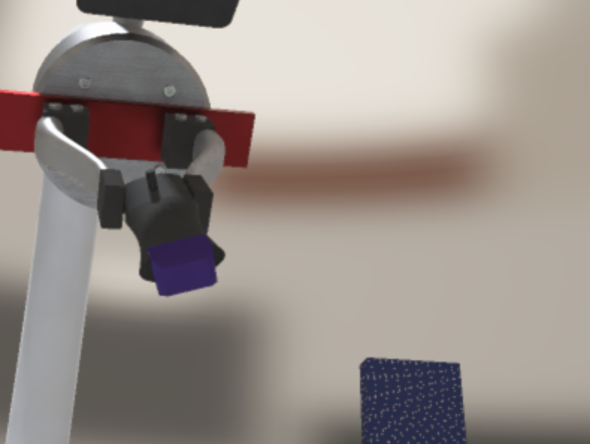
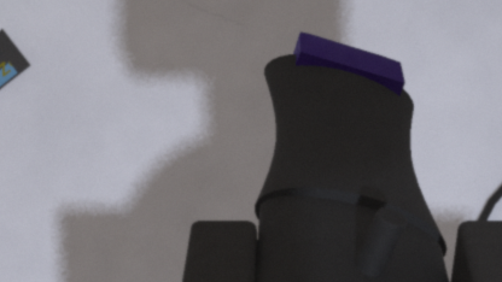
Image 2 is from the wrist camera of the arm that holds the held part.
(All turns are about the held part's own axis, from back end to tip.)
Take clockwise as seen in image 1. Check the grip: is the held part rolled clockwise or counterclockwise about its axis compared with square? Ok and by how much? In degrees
17° counterclockwise
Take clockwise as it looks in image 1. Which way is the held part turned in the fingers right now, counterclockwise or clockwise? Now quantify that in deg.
17° counterclockwise
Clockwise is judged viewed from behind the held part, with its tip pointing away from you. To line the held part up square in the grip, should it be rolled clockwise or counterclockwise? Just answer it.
counterclockwise
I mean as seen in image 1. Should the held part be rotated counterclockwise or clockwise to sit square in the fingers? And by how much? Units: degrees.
17° clockwise
